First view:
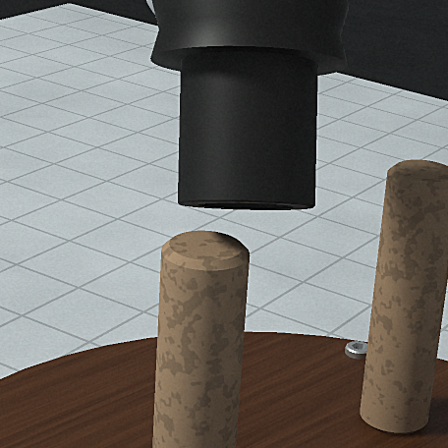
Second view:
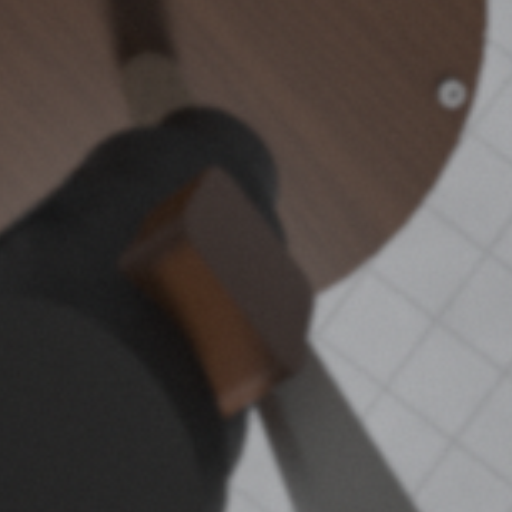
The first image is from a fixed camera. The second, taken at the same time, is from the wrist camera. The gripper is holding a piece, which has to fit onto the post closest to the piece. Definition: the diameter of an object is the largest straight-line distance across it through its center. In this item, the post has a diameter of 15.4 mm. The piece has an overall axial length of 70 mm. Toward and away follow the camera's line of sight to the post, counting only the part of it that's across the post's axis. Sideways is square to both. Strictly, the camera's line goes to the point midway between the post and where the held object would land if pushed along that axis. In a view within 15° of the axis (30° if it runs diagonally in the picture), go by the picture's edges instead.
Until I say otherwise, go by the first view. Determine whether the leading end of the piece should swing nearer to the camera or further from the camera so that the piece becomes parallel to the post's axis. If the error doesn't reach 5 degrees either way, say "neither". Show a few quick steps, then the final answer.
If it were straight, the piece would be seen about 68° from end-on
It's seen about 93° from end-on
Its rear end leans 93 - 68 = 25° further from the camera, so its leading end points nearer to the camera
Answer: further
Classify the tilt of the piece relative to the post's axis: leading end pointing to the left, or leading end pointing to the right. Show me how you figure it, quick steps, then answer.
Leading end at (246, 206)
30 mm back along its center line: (250, 32)
If it were straight, that would be at (258, 36)
The difference has a component of 7.7 px to the left
At about 5.97 px/mm, that's 7.7 / 5.97 = 1.3 mm
Its rear end leans asin(1.3 / 30) = 2° that way, so its leading end points to the right
Answer: right
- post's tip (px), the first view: (206, 245)
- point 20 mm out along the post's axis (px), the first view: (212, 136)
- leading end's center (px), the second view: (209, 172)
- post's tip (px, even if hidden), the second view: (201, 190)
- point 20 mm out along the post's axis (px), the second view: (227, 248)
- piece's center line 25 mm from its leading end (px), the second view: (170, 241)
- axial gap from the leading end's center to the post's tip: 7.6 mm
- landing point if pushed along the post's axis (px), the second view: (200, 154)
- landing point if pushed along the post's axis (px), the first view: (243, 246)
